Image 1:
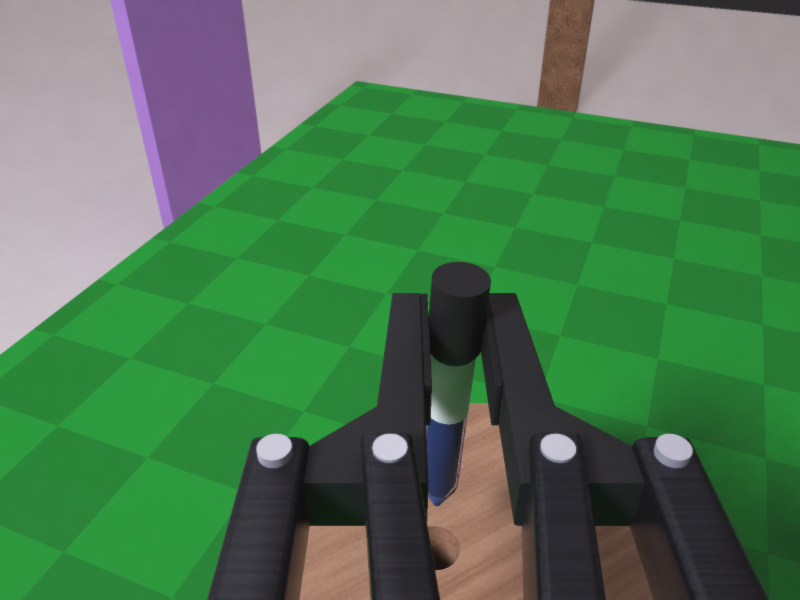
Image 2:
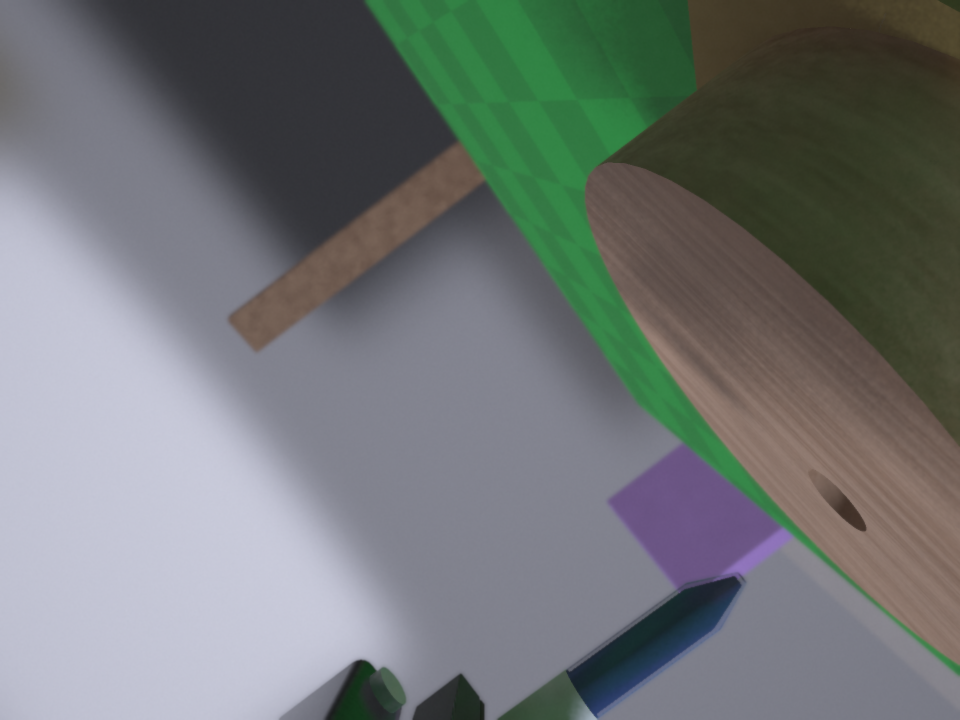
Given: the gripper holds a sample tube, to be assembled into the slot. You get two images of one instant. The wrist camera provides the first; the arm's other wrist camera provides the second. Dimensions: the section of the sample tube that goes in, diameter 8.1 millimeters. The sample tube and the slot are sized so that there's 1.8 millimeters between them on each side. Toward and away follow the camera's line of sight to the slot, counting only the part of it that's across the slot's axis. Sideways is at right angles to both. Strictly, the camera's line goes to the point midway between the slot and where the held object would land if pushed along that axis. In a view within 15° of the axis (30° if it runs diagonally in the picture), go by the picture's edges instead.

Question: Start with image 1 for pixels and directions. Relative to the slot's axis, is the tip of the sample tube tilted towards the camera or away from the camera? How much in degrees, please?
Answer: away, 1°
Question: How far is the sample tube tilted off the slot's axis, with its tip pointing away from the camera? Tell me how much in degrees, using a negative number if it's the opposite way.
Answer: 1
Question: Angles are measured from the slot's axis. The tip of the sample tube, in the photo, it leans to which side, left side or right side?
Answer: left
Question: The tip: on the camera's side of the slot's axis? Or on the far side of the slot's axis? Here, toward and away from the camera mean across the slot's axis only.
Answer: camera's side
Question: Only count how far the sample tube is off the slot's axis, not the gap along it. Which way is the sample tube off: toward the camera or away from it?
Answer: Toward the camera, 1 mm.
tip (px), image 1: [436, 502]
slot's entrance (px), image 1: [434, 547]
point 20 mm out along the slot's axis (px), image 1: [437, 493]
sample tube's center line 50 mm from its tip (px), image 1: [456, 325]
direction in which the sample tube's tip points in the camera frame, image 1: [-0.03, 0.79, 0.62]
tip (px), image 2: [742, 577]
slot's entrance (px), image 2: [836, 499]
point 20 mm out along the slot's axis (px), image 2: [730, 579]
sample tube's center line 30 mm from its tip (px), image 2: [579, 695]
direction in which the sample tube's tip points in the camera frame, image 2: [0.82, -0.58, 0.02]
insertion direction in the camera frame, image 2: [0.80, -0.60, 0.00]
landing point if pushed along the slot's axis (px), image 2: [841, 502]
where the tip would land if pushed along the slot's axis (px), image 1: [434, 552]
